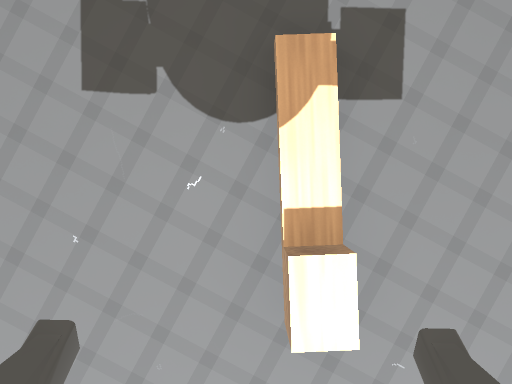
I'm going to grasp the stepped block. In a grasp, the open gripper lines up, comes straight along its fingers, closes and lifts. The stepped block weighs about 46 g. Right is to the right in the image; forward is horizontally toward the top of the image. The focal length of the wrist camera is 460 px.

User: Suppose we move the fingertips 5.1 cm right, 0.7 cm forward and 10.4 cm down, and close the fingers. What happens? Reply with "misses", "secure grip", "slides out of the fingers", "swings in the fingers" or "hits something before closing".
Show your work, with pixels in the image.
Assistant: Open fingertips: [274, 244] and [444, 248]
Their height above the table: 1.3 cm
Way in: clear.
The fingers overlap it by 3.0 cm from their tips.
Width at the pads: 3.1 cm
Once gripped, the pads press on it about 5° from head-on.
Weight: about 46 g
Center of mass: [312, 222]
The pads can hold that.
Answer: secure grip

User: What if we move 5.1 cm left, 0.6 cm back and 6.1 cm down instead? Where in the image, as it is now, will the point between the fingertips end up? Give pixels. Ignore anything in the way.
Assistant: [107, 299]

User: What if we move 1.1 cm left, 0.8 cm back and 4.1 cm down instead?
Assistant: [213, 320]

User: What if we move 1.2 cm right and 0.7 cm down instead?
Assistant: [294, 329]

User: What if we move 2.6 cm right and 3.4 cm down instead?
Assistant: [333, 300]
